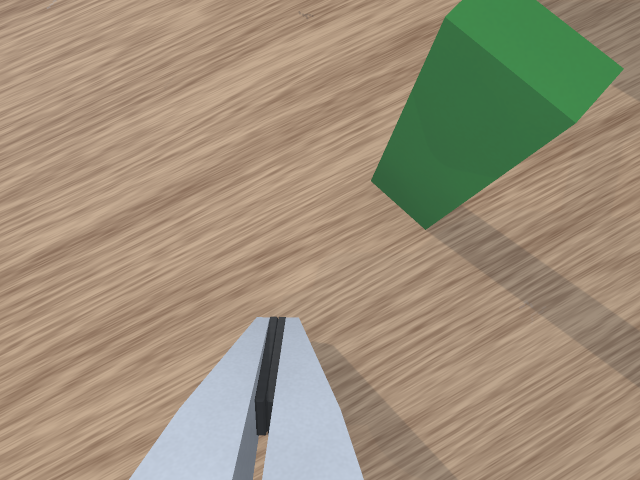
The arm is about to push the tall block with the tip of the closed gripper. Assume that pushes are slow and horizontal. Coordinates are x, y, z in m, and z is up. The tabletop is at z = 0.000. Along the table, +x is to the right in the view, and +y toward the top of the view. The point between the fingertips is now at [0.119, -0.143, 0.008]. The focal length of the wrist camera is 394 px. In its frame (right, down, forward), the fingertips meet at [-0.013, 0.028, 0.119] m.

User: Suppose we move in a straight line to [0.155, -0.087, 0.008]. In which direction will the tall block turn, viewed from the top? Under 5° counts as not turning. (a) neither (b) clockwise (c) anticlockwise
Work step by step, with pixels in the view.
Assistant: The push goes from [278, 331] to [392, 156].
In the view, it goes mostly up.
The center of mass is at [447, 147]. Projected to the push's height, it's at [415, 186].
The push's line passes left of the center of mass.
Pushing up, left of the center of mass, turns it clockwise.
Answer: b

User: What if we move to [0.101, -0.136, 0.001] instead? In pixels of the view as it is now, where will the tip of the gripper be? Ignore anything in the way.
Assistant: [224, 306]
